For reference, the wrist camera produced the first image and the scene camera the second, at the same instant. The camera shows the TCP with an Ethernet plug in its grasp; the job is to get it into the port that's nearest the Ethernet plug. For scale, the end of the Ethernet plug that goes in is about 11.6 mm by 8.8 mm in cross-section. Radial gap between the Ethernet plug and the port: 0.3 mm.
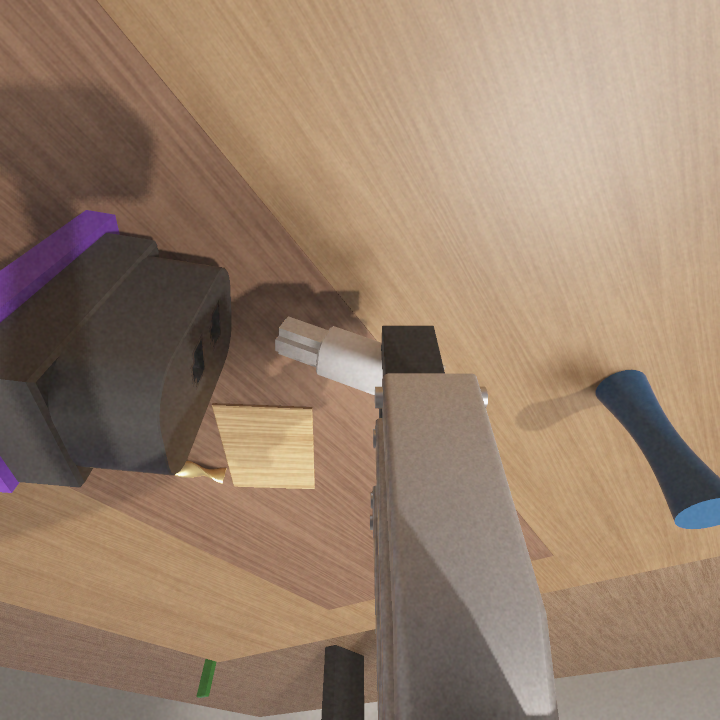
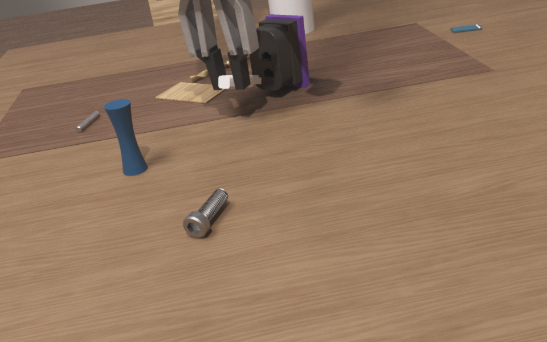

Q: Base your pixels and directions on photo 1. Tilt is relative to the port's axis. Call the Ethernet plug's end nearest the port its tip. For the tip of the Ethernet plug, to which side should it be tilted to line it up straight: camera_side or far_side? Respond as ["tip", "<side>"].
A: ["tip", "camera_side"]
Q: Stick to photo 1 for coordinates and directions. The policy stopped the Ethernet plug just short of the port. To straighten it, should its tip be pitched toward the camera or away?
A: Its tip should be pitched toward the camera.
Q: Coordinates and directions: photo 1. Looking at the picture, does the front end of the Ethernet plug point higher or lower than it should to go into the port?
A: higher
